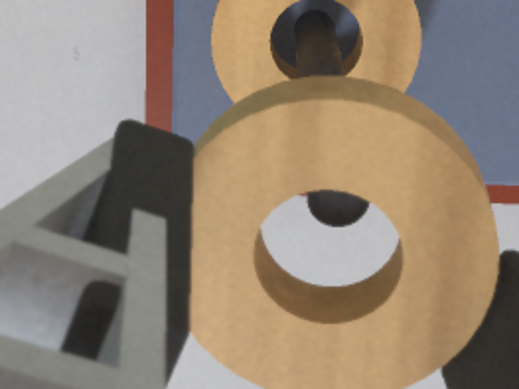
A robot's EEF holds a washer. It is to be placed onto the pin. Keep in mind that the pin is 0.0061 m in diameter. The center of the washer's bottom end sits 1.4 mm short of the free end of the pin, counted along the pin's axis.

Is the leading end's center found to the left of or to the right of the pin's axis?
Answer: Left
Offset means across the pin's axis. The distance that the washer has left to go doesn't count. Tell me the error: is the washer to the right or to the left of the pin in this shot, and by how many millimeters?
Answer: To the left, 1 millimeter
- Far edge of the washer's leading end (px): (347, 360)
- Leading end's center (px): (330, 224)
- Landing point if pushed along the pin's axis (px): (329, 217)
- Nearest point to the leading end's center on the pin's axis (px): (339, 205)
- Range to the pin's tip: 9.9 cm
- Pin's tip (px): (338, 198)
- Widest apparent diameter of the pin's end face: 63 px
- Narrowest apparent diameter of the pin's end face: 57 px
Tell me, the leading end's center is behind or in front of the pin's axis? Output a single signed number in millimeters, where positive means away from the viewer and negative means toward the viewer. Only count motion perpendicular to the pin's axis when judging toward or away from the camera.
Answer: 2
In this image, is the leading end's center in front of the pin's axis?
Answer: No
